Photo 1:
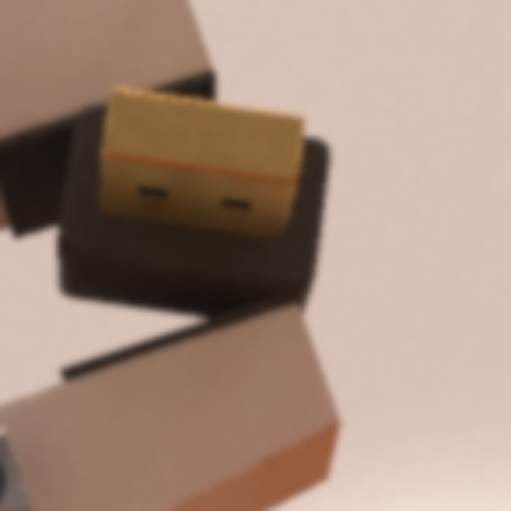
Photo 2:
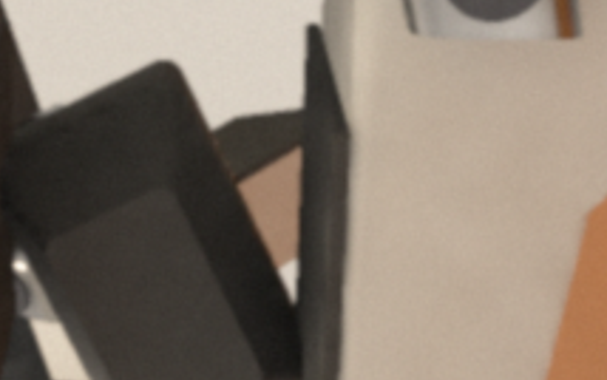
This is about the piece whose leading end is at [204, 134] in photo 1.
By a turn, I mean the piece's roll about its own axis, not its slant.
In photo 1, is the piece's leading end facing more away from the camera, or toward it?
toward

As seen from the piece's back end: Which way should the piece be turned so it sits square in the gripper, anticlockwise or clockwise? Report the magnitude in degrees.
clockwise, 27°
